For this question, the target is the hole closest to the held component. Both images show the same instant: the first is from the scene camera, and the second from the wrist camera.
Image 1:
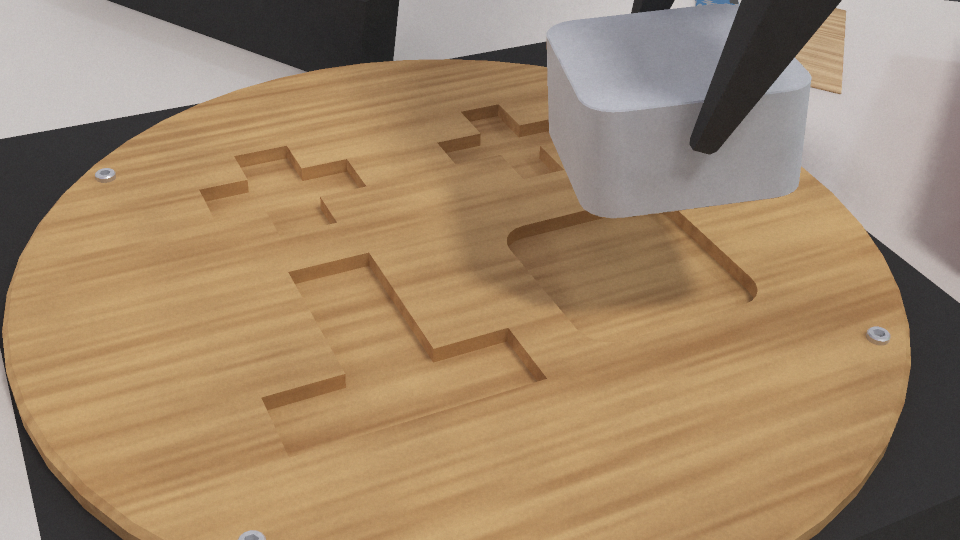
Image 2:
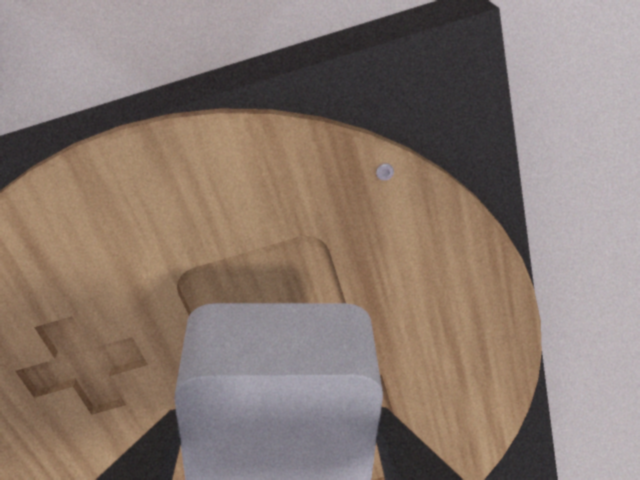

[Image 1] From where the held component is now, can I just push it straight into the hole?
No. Swing the held component's tail end 6 deg right, pivoting on its leading end. Roll it 17 deg counterclockwise, as seen from its tail end. Shift the held component 5 mm left. Then push it straight in.
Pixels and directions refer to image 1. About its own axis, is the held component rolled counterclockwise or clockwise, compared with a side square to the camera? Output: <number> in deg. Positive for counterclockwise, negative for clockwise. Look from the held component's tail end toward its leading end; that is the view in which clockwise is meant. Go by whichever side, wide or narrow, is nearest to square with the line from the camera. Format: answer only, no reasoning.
+17
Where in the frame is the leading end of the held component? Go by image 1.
(667, 155)
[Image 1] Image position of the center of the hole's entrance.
(629, 263)
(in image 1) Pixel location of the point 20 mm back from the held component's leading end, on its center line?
(670, 73)
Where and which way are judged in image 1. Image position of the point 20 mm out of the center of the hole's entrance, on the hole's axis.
(639, 194)
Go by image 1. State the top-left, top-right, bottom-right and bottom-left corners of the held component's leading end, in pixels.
(543, 120), (734, 97), (810, 194), (587, 223)
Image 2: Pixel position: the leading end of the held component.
(279, 368)
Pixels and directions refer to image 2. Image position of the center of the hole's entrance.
(269, 313)
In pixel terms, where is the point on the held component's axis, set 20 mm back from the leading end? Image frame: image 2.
(279, 427)
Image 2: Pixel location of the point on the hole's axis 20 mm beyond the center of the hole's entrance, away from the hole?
(272, 354)
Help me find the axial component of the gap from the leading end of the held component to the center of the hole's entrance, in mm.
31 mm
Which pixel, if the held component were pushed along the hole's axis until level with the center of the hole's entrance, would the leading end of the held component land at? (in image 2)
(274, 301)
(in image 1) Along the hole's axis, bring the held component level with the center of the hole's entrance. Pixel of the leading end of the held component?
(649, 265)
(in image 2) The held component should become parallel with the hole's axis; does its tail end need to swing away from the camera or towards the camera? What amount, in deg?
Towards, 5 deg
